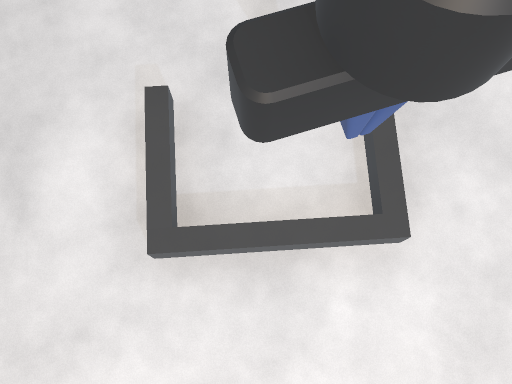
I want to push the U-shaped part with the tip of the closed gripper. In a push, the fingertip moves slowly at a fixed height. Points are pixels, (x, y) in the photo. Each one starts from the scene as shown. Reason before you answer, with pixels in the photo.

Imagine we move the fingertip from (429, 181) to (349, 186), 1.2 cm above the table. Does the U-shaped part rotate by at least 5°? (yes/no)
Center of mass: (274, 190)
The line of the push goes through the center of mass.
That leaves almost no lever to turn it.
Answer: no

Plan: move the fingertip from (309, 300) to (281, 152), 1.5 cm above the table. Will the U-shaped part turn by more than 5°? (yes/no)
Center of mass: (274, 190)
Looking along the push, its line passes 0.9 cm right of the center of mass.
Pushing on the right turns it counterclockwise.
Answer: yes

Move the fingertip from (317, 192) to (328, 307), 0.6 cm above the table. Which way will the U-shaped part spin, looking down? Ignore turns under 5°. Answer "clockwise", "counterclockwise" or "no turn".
Center of mass: (274, 190)
Looking along the push, its line passes 3.0 cm left of the center of mass.
Pushing on the left turns it clockwise.
Answer: clockwise

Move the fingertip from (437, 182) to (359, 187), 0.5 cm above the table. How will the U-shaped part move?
Center of mass: (274, 190)
Looking along the push, its line passes 0.1 cm right of the center of mass.
That leaves almost no lever to turn it.
Answer: It slides along with almost no turn.

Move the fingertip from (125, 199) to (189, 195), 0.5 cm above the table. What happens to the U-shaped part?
Center of mass: (274, 190)
Looking along the push, its line passes 0.2 cm left of the center of mass.
That leaves almost no lever to turn it.
Answer: It slides along with almost no turn.
